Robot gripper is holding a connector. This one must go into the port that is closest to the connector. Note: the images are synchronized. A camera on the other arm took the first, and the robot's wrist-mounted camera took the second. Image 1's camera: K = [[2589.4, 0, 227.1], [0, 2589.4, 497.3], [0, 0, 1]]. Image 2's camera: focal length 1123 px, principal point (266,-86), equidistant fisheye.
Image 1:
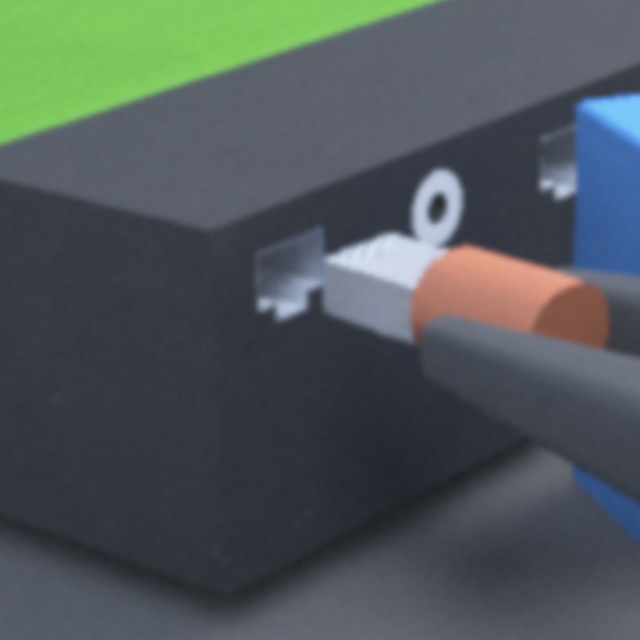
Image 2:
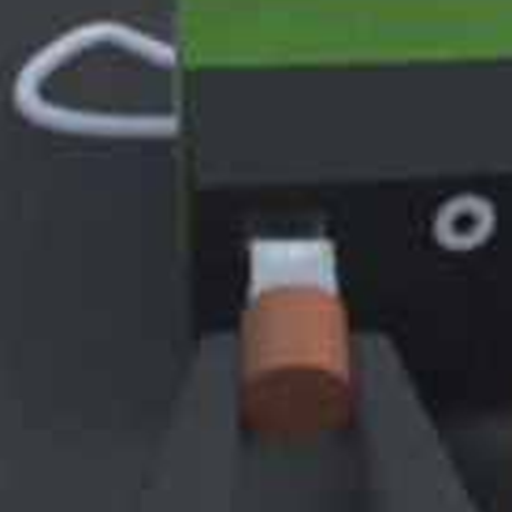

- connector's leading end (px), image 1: (356,272)
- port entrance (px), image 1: (290,269)
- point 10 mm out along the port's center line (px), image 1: (353,285)
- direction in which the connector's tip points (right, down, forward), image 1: [-0.67, -0.28, 0.69]
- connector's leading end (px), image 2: (291,259)
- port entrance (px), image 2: (285,233)
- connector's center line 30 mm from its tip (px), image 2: (296,386)
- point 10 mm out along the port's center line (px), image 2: (292,267)
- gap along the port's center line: 10.9 mm
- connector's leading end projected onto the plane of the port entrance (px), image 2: (283,222)
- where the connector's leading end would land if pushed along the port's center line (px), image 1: (288,255)
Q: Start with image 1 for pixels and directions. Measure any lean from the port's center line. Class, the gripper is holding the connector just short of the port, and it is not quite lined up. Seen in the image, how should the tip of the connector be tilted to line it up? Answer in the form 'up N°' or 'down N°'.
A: down 3°
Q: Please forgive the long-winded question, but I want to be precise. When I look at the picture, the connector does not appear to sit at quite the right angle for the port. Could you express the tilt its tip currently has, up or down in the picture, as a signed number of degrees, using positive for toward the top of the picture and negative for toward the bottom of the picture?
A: +3°
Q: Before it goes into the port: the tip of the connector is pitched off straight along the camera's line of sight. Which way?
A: Away from the lens
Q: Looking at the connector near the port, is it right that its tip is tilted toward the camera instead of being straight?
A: No
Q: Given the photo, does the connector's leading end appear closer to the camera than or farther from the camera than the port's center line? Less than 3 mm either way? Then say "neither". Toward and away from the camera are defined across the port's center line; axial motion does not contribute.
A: neither
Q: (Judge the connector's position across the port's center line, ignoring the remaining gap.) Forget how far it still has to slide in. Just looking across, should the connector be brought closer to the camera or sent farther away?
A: farther away
